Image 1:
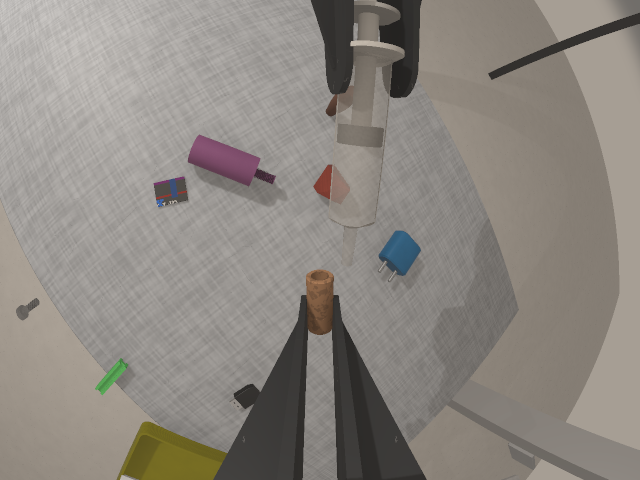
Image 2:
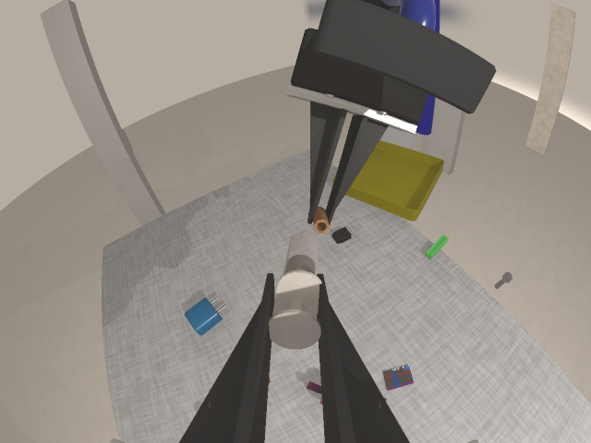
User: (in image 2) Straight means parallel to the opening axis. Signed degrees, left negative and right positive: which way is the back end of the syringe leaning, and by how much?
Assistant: -3°
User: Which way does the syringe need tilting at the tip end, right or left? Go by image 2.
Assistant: Left
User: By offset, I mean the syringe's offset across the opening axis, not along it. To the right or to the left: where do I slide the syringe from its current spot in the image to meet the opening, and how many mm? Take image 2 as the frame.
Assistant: To the right, 11.2 mm
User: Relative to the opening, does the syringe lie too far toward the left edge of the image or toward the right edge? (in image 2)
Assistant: It lies too far toward the left edge.
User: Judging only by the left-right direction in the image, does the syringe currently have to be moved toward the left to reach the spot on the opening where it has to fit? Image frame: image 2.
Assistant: No
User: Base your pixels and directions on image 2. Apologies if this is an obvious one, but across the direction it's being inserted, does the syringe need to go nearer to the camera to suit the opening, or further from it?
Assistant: nearer
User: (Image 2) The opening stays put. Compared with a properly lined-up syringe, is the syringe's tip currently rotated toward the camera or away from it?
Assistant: The tip is rotated 2° away from the camera.
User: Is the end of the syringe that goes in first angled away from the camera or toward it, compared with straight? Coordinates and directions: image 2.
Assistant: away
